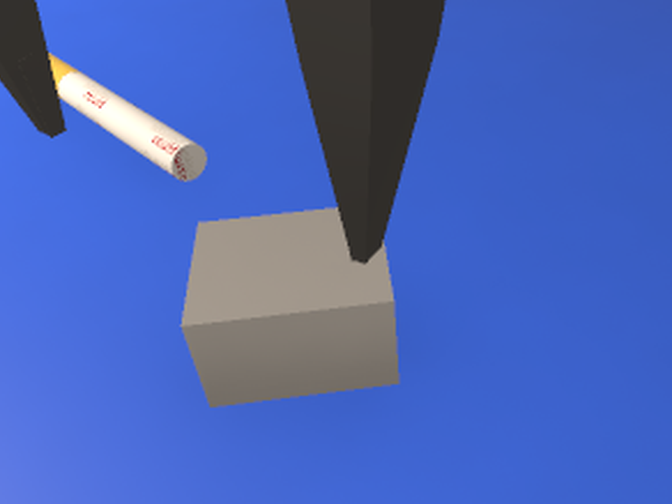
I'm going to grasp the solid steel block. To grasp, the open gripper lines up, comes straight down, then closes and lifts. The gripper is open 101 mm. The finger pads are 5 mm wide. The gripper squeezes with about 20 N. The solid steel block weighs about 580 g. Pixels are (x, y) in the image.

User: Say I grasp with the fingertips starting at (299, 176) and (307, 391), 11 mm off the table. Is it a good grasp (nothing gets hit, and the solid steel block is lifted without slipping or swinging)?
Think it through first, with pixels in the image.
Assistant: Way in: clear.
The fingers overlap it by 22 mm from their tips.
Width at the pads: 41 mm
Once gripped, the pads press on it head-on.
Weight: about 580 g
Center of mass: (296, 301), 2 mm horizontally from the middle of where it's gripped
The pads can hold that.
Answer: Yes
